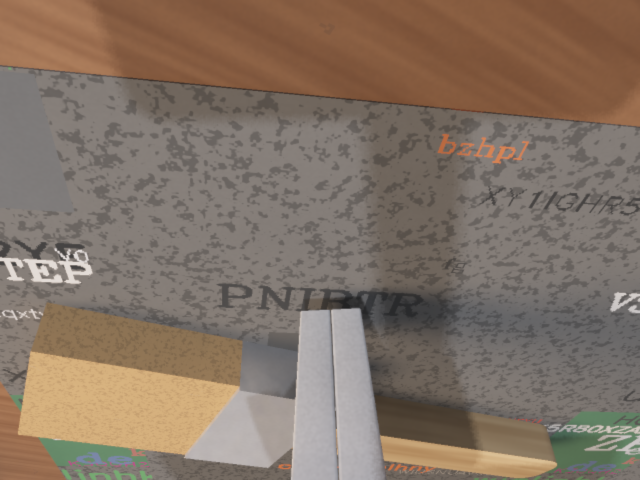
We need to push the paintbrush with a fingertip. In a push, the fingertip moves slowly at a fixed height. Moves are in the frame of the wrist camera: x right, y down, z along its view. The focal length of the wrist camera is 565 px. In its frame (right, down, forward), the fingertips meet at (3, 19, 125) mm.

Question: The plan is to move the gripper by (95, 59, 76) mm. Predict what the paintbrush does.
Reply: It slides along with almost no turn.
